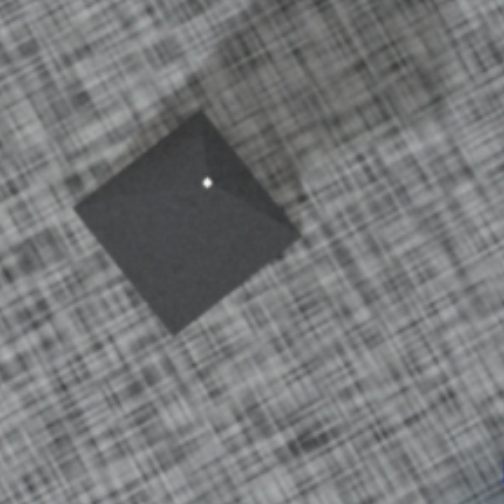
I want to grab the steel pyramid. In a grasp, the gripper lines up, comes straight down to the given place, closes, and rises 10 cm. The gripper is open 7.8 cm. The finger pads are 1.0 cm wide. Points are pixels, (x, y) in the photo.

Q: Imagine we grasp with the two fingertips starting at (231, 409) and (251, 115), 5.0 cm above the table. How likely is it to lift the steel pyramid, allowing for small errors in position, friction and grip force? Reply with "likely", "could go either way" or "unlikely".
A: unlikely
